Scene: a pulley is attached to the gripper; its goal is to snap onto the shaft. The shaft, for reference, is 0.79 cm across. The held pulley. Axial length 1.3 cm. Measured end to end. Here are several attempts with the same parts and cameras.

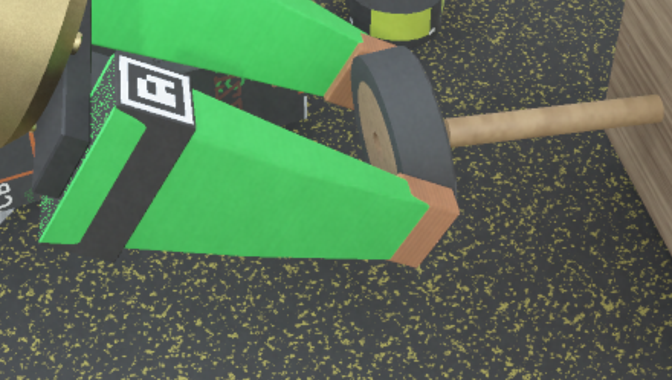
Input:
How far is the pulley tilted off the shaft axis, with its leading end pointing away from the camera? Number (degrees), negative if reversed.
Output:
1.1

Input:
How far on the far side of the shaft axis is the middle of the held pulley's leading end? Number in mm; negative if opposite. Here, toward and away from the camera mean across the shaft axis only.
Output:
-3.6

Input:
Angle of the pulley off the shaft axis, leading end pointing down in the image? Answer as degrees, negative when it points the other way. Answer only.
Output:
-7.8
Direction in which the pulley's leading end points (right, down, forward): [0.95, -0.23, 0.21]

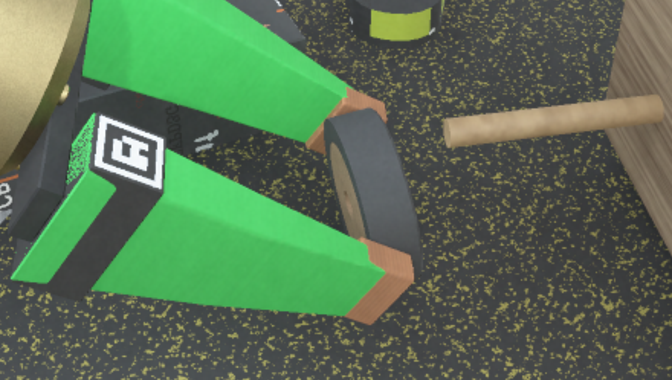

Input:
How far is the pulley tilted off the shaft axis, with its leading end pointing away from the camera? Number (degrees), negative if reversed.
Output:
0.3

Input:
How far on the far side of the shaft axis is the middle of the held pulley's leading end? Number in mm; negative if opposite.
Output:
13.5

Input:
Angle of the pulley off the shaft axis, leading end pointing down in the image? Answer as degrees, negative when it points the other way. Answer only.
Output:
-8.5
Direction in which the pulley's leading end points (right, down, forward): [0.95, -0.24, 0.20]

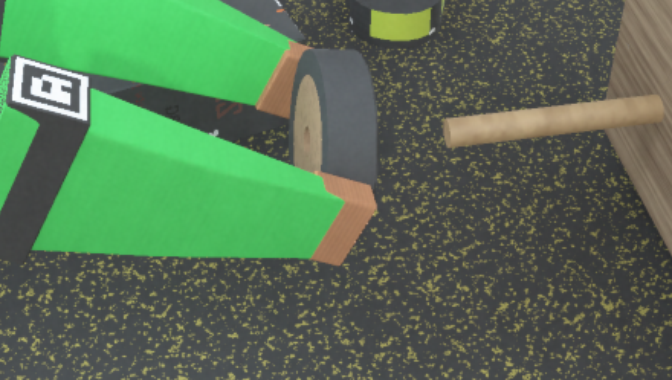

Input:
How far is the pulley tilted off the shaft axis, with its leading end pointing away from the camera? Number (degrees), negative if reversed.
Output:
6.1

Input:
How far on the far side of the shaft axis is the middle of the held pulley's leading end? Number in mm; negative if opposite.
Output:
1.9

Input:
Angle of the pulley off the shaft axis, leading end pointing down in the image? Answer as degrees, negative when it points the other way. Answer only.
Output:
6.0
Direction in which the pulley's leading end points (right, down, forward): [0.96, 0.02, 0.27]

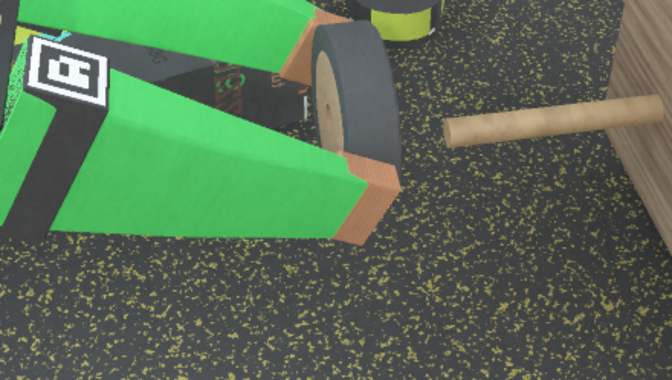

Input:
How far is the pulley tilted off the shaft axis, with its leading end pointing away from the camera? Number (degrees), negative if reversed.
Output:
2.4

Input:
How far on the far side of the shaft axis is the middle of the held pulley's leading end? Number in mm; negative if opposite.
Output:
-6.7

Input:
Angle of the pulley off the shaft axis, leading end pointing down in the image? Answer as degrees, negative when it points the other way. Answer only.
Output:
-0.5
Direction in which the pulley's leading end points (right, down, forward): [0.97, -0.10, 0.22]

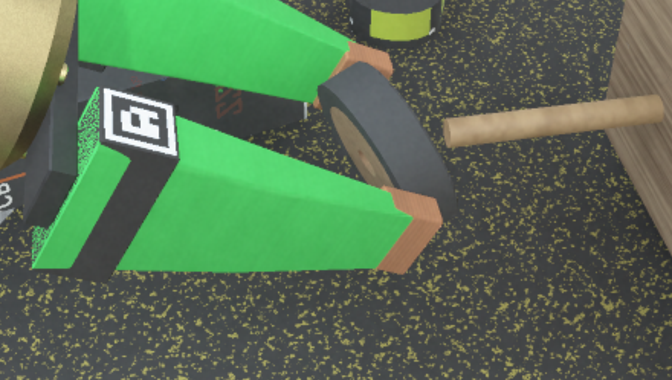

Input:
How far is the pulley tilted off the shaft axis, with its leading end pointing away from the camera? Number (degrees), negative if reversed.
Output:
2.3

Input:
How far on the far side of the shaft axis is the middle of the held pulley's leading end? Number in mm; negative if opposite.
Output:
3.7

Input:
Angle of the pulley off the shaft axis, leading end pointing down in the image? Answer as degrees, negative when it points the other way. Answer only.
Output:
-25.3
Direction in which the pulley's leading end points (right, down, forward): [0.83, -0.50, 0.24]

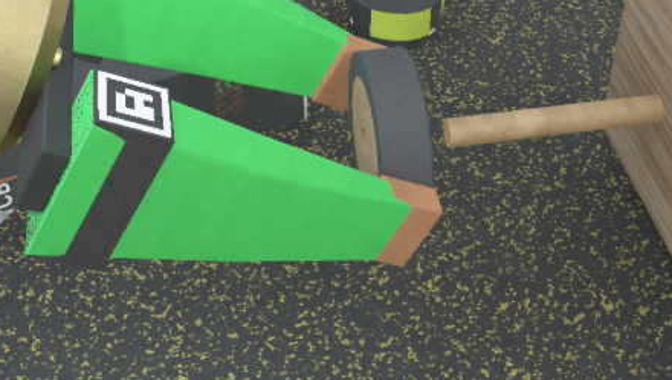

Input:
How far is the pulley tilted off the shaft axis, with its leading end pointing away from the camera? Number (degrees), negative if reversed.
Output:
0.0

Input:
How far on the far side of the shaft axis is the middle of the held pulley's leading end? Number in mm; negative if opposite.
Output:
0.0

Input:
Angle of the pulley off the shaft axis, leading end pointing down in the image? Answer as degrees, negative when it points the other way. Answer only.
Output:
0.0
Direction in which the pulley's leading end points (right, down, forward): [0.98, -0.10, 0.18]

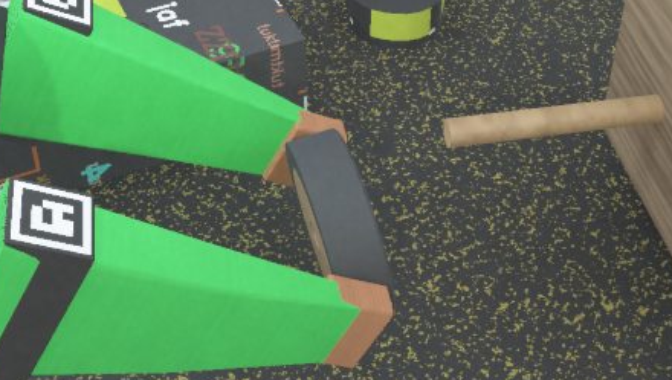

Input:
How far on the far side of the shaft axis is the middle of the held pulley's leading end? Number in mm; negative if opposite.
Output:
-10.4

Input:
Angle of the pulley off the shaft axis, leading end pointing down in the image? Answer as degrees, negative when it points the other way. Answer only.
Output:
-11.0
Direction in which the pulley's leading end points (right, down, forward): [0.94, -0.29, 0.18]

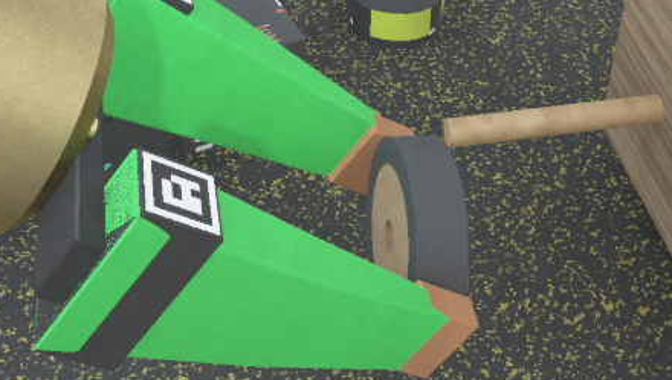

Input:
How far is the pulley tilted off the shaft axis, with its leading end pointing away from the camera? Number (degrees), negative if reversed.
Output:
4.7

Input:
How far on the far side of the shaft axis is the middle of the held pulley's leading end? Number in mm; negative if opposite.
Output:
-17.1

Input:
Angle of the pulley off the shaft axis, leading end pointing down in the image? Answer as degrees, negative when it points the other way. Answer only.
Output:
4.9
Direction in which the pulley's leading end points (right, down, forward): [0.97, 0.00, 0.25]
